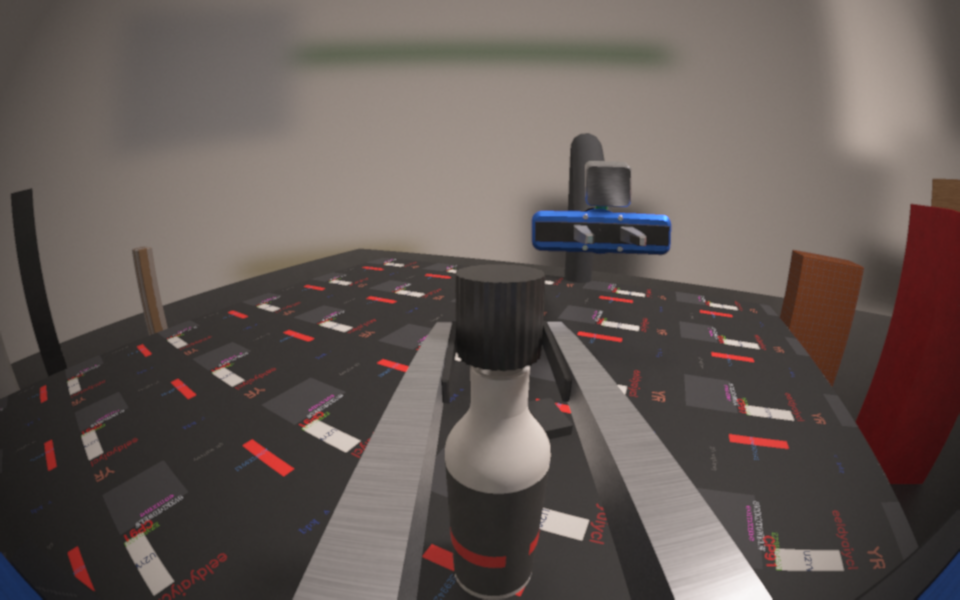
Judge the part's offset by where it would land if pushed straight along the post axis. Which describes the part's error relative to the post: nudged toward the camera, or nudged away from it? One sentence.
It's nudged toward the camera.

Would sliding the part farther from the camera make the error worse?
No

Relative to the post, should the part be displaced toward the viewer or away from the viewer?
Away from the viewer

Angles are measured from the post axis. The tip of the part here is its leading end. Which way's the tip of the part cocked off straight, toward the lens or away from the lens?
Toward

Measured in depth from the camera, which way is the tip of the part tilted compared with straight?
Toward the camera
